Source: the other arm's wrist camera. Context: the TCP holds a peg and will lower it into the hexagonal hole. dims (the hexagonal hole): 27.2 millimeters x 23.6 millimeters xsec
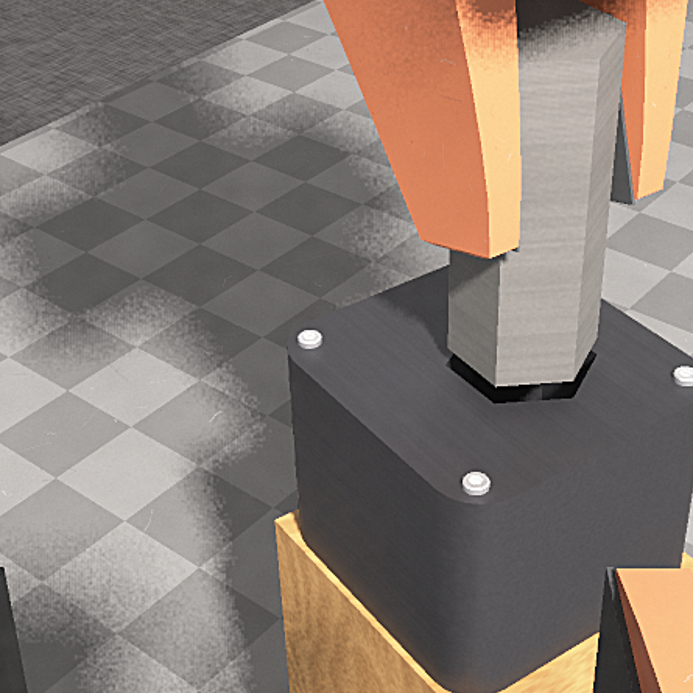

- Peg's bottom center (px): (522, 343)
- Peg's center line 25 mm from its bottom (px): (529, 221)
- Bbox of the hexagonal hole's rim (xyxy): [449, 319, 594, 403]
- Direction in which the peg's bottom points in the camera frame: [0.02, 0.80, 0.60]
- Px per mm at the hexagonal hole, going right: 5.7
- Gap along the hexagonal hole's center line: 3.7 mm
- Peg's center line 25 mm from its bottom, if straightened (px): (529, 220)
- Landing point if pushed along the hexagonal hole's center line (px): (521, 359)
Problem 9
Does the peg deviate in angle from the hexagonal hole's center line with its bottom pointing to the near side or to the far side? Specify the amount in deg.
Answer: 1 degree to the far side
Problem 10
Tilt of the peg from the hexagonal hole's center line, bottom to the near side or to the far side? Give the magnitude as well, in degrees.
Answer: 1 degree to the far side
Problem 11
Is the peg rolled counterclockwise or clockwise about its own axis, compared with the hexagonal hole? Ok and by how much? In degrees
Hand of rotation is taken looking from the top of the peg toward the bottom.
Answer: 0 degrees
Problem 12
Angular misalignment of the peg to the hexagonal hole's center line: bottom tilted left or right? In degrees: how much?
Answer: 0 degrees
